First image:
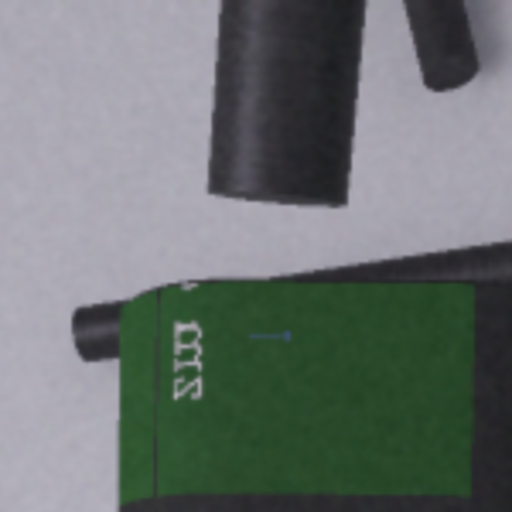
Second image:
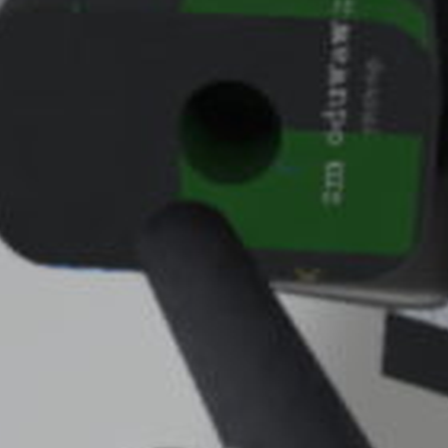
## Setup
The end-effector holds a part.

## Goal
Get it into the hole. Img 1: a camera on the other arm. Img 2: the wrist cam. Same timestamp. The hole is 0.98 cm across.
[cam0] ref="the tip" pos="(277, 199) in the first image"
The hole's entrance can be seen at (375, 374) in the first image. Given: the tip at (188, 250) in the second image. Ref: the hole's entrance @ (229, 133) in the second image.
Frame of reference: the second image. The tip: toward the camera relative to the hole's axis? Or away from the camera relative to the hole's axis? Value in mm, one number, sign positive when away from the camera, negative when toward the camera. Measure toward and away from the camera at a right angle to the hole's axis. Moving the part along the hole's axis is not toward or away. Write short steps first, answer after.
The second image: tip at (188, 250), hole at (229, 133)
The first image: tip at (277, 199), hole at (375, 374)
Let g be the gap along the axis, d the offset away from the second image's camera, and s the offset to the right in the second image
s ≈ -1.3 mm
In the second image it looks 10.4 mm out along the axis: 0.34 g + 0.94 d + 0.01 s = 10.4
In the first image it looks 10.7 mm out along the axis: 0.97 g - 0.05 d + 0.24 s = 10.7
Solving: g = 11.7 mm, d = 6.8 mm
Final answer: 6.8

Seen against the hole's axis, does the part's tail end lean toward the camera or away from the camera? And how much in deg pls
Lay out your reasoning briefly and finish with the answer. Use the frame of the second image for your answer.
Tip at (188, 250)
30 mm back along its center line: (260, 383)
If it were straight, that would be at (148, 415)
The difference has a component of 49.6 px toward the camera
At about 12.02 px/mm, that's 49.6 / 12.02 = 4.1 mm
Its tail end leans asin(4.1 / 30) = 8° that way, so its tip points away from the camera
Final answer: Toward, 8°

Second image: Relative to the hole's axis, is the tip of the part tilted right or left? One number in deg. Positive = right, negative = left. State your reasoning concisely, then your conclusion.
Tip at (188, 250)
30 mm back along its center line: (260, 383)
If it were straight, that would be at (148, 415)
The difference has a component of 101.1 px right
At about 13.55 px/mm, that's 101.1 / 13.55 = 7.5 mm
Its tail end leans asin(7.5 / 30) = 14° that way, so its tip points left
Final answer: -14

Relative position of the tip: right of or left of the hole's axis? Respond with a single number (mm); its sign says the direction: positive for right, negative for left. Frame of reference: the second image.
-1.3
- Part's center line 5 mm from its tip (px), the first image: (284, 114)
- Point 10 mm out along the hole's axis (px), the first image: (378, 211)
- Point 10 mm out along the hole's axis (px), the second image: (220, 173)
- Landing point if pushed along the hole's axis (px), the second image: (200, 200)
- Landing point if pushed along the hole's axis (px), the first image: (273, 384)
